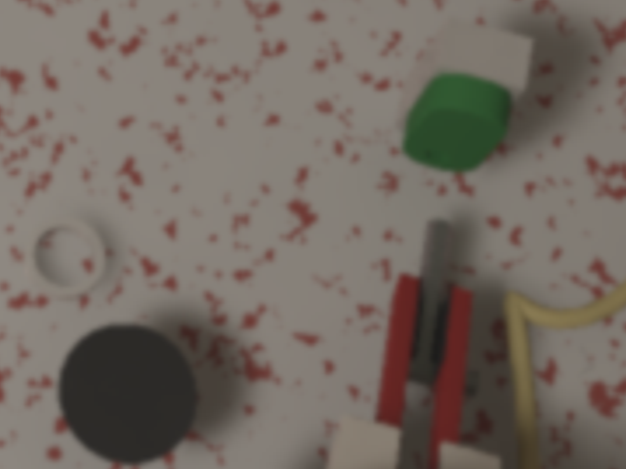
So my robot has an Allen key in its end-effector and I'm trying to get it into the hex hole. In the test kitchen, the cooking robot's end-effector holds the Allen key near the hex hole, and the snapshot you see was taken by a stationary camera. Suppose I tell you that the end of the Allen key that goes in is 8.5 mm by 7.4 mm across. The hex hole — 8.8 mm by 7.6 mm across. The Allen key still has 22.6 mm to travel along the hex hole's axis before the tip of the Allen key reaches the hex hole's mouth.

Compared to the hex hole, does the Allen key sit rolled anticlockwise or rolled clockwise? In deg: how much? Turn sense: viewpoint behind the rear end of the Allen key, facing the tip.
Unclear from this view: probably between 29.0° clockwise and 30.0° anticlockwise. I'd look again from closer, or from another side.

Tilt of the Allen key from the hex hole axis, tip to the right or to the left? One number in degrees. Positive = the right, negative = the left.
-2.1

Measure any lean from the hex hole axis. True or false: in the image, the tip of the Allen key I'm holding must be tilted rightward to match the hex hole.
True
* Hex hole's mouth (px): (438,156)
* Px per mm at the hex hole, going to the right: 3.1
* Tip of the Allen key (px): (440,222)
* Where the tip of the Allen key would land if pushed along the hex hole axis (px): (451,159)
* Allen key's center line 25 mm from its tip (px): (430,296)
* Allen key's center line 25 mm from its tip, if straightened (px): (427,295)
